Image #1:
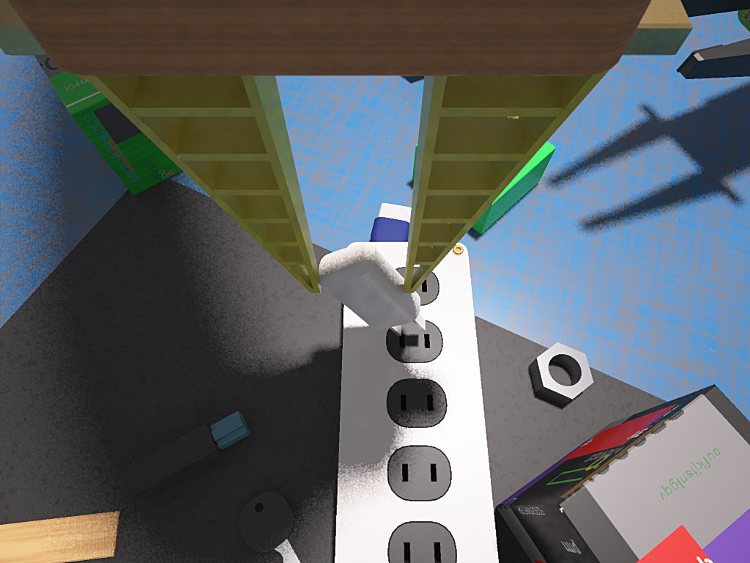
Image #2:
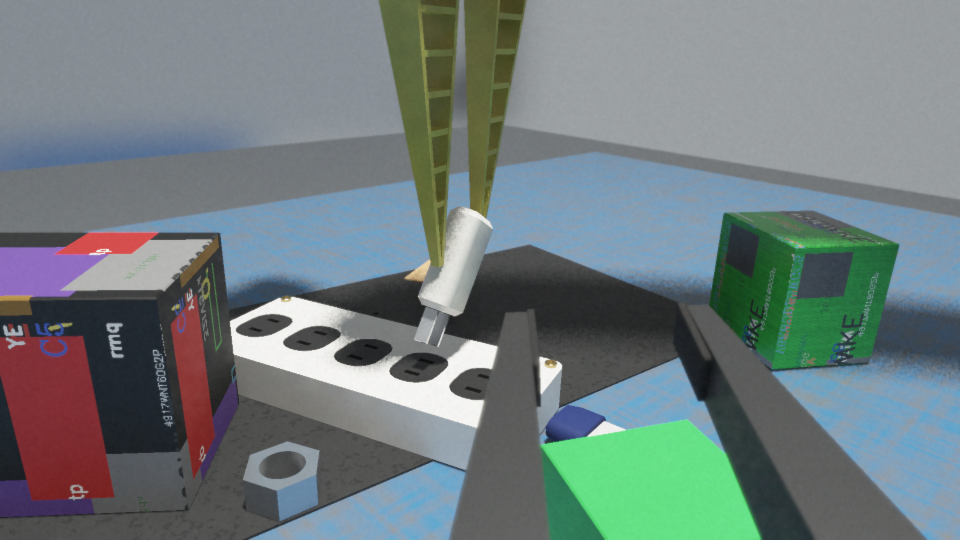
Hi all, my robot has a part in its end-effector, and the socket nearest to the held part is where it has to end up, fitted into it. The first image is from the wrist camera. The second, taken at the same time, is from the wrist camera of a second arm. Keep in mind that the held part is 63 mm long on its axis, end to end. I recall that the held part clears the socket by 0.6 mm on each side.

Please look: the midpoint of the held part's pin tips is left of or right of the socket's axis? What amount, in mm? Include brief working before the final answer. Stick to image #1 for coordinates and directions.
Lower end at (412, 327), socket at (414, 340)
Gap along the axis ≈ 11.7 mm
Pushed straight in, it lands at (410, 335)
Its miss has a component of 4.9 px left
Scale that way ≈ 1.98 px/mm
Offset = 4.9 / 1.98 = 2.5 mm
Answer: 2.5 mm left
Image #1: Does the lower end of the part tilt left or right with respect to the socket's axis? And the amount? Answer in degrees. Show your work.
Lower end at (412, 327)
50 mm back along its center line: (358, 277)
If it were straight, that would be at (420, 282)
The difference has a component of 62.9 px left
At about 2.49 px/mm, that's 62.9 / 2.49 = 25.3 mm
Its top leans asin(25.3 / 50) = 30° that way, so its lower end points right
Answer: 30° right
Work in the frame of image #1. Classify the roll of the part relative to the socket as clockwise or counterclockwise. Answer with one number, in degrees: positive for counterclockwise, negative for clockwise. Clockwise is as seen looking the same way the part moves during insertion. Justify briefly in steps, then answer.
Across its lower end, its midline runs from (399, 330) to (425, 324)
Matched to the socket, that would run from (399, 330) to (425, 324)
So it's rolled about 0°
Answer: 0
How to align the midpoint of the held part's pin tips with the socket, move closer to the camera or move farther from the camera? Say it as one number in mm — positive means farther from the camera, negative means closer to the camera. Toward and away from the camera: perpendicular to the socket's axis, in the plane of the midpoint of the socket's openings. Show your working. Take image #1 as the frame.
Image #1: lower end at (412, 327), socket at (414, 340)
Image #2: lower end at (426, 343), socket at (419, 366)
Let g be the gap along the axis, d the offset away from image #1's camera, and s the offset to the right in image #1
s ≈ -2.5 mm
In image #1 it looks 5.9 mm out along the axis: 0.34 g + 0.94 d + 0.01 s = 5.9
In image #2 it looks 10.4 mm out along the axis: 0.88 g - 0.33 d - 0.34 s = 10.4
Solving: g = 11.6 mm, d = 2.1 mm
Answer: -2.1
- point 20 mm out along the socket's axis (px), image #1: (417, 326)
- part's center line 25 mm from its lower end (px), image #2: (445, 291)
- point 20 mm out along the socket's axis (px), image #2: (419, 327)
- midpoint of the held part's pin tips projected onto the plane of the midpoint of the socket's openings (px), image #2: (426, 366)
